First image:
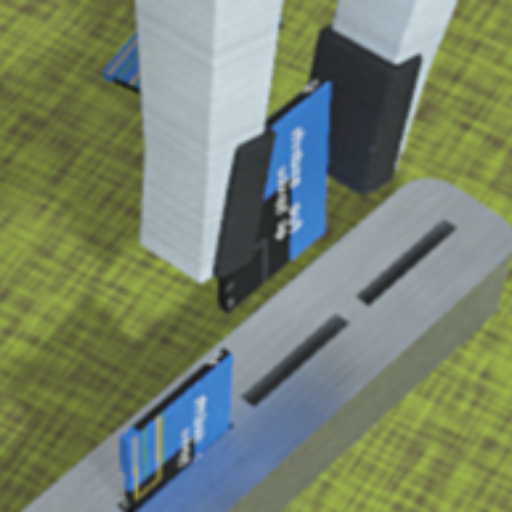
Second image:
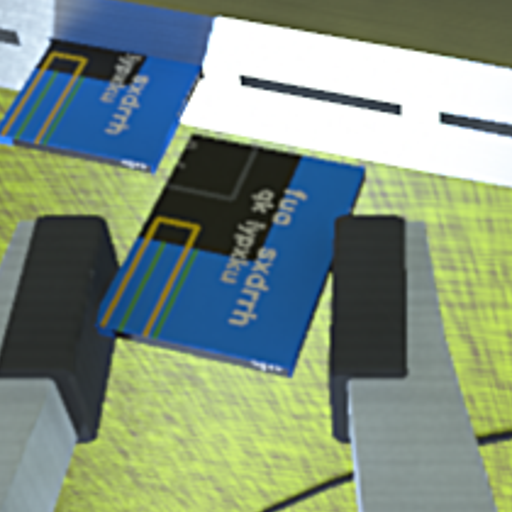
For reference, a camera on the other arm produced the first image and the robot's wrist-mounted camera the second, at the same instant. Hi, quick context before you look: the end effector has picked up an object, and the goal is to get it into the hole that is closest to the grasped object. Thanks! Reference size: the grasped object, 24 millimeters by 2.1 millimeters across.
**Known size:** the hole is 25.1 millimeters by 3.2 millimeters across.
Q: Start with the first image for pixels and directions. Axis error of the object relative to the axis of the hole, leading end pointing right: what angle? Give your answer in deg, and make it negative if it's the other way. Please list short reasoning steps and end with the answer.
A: Leading end at (272, 270)
30 mm back along its center line: (272, 130)
If it were straight, that would be at (282, 136)
The difference has a component of 10.5 px left
At about 6.65 px/mm, that's 10.5 / 6.65 = 1.6 mm
Its tail end leans asin(1.6 / 30) = 3° that way, so its leading end points right
Final answer: 3
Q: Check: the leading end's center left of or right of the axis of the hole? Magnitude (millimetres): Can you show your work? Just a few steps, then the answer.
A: Leading end at (272, 270), hole at (295, 359)
Gap along the axis ≈ 17.5 mm
Pushed straight in, it lands at (266, 338)
Its miss has a component of 31.1 px left
Scale that way ≈ 5.79 px/mm
Offset = 31.1 / 5.79 = 5.4 mm
Final answer: left, 5.4 mm
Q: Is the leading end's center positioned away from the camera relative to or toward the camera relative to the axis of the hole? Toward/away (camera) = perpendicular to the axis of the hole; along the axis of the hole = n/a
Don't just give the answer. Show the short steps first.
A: The first image: leading end at (272, 270), hole at (295, 359)
The second image: leading end at (278, 154), hole at (319, 95)
Let g be the gap along the axis, d the offset away from the first image's camera, and s the offset to the right in the first image
s ≈ -5.4 mm
In the first image it looks 14.1 mm out along the axis: 0.62 g + 0.78 d + 0.01 s = 14.1
In the second image it looks 9.2 mm out along the axis: 0.77 g - 0.53 d + 0.37 s = 9.2
Solving: g = 17.5 mm, d = 4.3 mm
Final answer: away
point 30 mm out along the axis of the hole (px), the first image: (308, 240)
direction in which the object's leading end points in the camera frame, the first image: [0.03, 0.53, 0.85]
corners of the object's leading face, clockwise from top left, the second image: (192, 131), (366, 166), (366, 177), (194, 142)
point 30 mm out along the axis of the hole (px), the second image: (253, 259)
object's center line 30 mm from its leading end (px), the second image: (196, 337)
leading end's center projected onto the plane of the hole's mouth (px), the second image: (317, 62)
